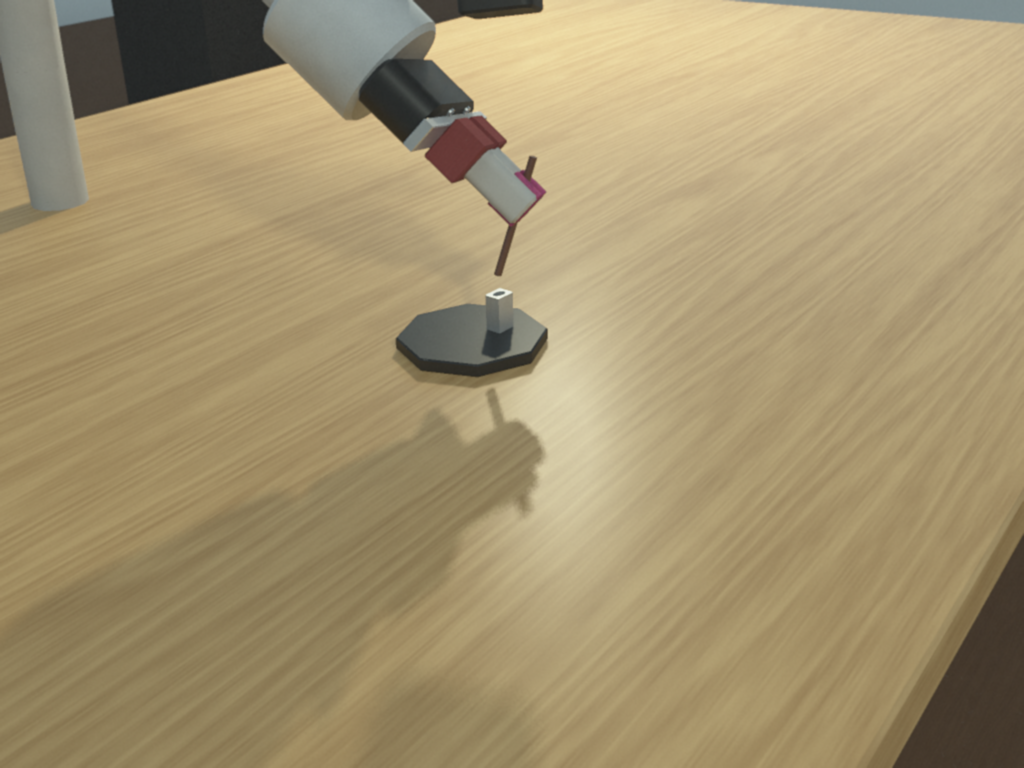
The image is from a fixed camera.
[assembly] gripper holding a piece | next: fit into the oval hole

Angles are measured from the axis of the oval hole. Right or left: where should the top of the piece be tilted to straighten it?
left
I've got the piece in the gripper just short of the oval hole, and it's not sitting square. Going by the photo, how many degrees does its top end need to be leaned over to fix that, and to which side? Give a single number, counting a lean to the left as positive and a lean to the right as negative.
18°
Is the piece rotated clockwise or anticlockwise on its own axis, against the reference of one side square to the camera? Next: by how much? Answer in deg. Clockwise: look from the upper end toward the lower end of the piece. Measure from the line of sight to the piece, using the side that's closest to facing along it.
Can't tell exactly from this view: probably between 30° clockwise and 6° anticlockwise. I'd look again from closer, or from another side.
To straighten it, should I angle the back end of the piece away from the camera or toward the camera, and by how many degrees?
Toward the camera, 8 degrees
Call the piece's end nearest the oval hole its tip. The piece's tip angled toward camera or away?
toward
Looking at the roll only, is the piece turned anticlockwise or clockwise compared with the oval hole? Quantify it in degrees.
Hard to tell from this view: somewhere between 1° anticlockwise and 37° anticlockwise. I'd look again from closer, or from another side.
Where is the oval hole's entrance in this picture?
(499, 293)
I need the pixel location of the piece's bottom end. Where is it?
(497, 274)
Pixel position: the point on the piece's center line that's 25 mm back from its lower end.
(511, 230)
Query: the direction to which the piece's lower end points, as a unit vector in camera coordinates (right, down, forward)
[-0.29, 0.91, 0.30]
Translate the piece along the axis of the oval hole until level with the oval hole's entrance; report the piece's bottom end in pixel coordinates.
(498, 293)
